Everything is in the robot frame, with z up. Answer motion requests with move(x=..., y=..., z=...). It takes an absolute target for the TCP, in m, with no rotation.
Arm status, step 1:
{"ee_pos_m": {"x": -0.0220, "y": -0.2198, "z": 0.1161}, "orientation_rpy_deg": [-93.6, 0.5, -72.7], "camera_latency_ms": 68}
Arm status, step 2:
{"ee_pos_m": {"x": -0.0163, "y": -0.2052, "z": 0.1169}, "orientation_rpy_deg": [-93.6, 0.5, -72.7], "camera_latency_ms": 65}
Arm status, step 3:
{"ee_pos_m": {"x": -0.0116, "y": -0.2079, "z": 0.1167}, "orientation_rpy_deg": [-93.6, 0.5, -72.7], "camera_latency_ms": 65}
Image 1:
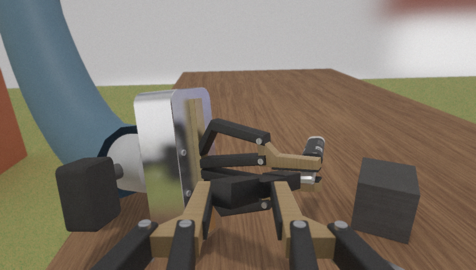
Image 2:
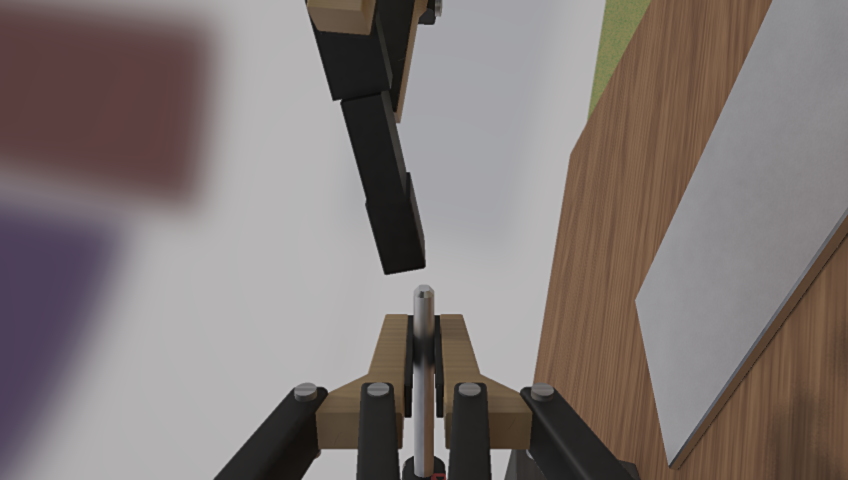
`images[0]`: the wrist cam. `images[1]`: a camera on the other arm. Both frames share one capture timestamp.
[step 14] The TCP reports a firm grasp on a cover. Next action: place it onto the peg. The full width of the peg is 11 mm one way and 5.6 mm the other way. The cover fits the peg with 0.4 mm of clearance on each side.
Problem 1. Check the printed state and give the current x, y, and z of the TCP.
{"x": -0.0116, "y": -0.2079, "z": 0.1167}

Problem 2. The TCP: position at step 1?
{"x": -0.0220, "y": -0.2198, "z": 0.1161}
